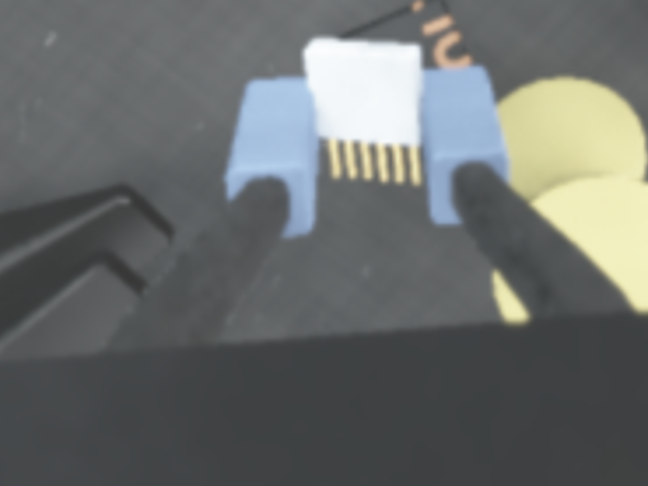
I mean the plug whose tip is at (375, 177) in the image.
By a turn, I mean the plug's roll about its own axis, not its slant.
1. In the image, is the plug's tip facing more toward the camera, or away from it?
Away
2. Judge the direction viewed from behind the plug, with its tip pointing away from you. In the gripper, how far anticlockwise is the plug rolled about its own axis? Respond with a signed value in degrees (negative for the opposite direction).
-21
